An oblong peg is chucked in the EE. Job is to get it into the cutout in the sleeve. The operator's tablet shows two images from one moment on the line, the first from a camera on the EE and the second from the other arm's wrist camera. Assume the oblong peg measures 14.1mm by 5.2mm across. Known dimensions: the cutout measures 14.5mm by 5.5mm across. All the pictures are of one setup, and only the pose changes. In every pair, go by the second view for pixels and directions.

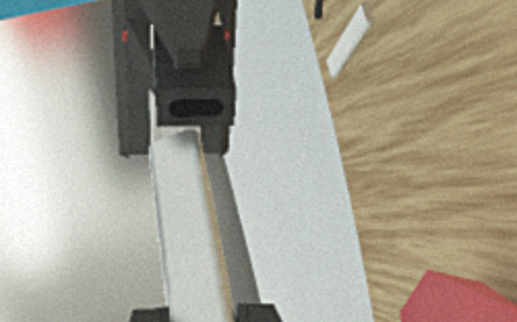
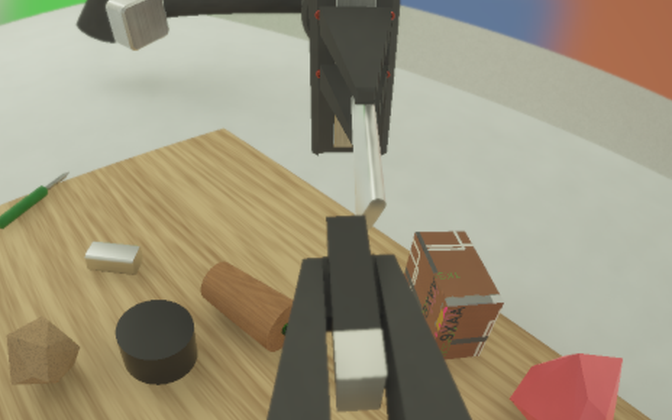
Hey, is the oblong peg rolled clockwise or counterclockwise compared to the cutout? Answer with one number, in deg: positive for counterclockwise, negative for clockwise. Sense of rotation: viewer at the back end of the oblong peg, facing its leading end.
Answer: +24.4
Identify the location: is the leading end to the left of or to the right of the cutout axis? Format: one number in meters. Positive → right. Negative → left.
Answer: +0.0087
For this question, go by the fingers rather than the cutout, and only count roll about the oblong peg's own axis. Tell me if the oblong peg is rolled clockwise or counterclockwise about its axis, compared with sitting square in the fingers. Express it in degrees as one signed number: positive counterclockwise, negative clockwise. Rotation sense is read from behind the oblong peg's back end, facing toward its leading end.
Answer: +23.0
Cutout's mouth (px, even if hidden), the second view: [345, 239]
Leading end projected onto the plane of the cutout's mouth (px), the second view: [372, 224]
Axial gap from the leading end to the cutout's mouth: 0.0040 m

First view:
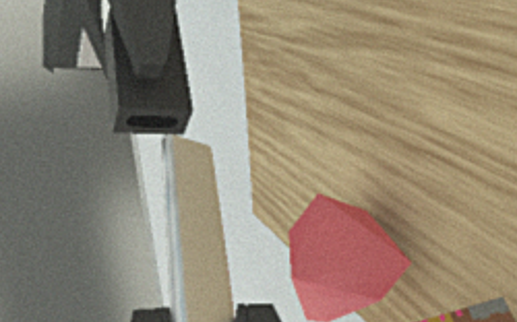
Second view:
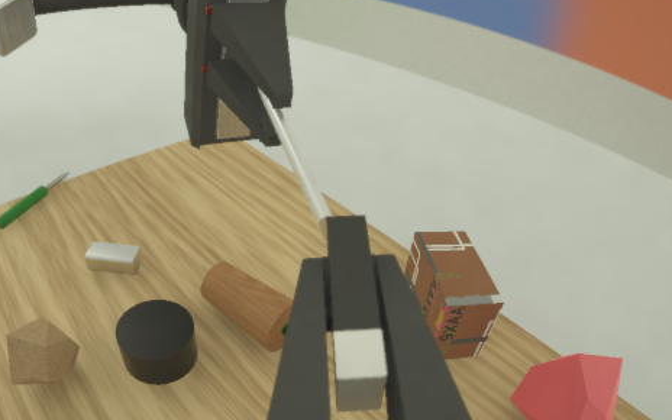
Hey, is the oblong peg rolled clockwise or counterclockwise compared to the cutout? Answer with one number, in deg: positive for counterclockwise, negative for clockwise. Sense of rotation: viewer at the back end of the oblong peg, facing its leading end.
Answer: -10.4
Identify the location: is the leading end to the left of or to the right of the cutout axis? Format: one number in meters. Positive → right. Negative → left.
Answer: -0.0052
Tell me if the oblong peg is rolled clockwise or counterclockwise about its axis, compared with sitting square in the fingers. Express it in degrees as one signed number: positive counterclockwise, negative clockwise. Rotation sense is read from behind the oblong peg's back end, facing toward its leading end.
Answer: -22.4
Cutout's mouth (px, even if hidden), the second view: [345, 239]
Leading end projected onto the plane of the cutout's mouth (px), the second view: [330, 254]
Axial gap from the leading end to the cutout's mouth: 0.0115 m
